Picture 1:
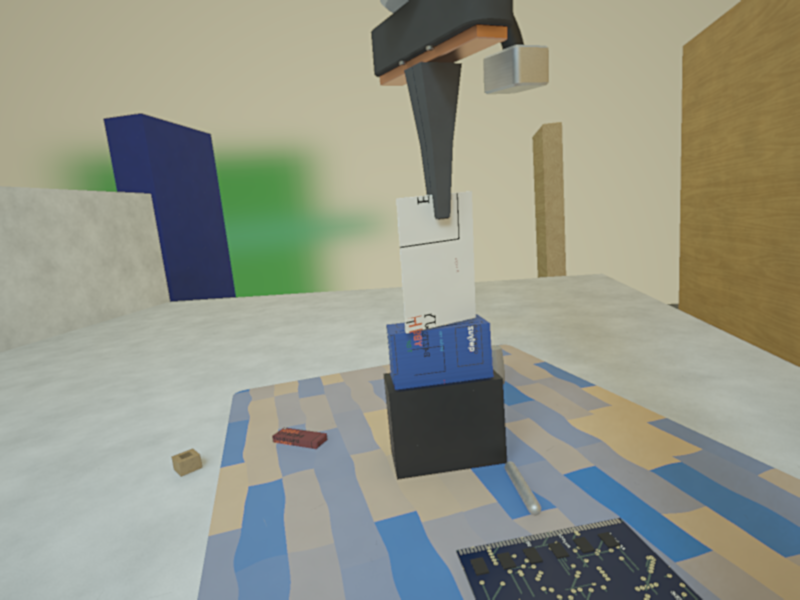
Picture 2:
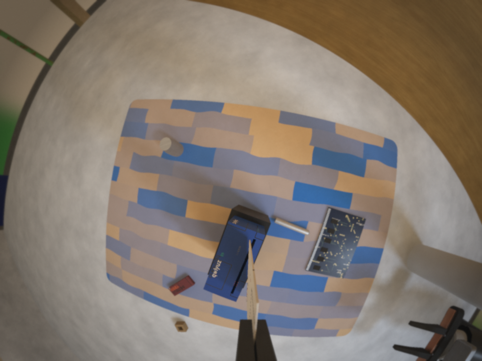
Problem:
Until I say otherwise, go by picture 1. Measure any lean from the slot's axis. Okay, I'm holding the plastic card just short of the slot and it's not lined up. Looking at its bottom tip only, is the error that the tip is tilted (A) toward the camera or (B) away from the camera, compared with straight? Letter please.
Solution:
B
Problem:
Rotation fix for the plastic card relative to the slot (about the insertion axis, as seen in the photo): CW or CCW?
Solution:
CW
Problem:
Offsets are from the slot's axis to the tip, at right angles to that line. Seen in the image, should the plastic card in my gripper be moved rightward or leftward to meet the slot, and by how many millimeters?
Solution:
Leftward, 2 mm
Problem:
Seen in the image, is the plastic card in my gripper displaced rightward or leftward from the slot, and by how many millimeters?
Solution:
Rightward, 2 mm
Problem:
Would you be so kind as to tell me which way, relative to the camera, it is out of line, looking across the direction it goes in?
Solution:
Toward the camera
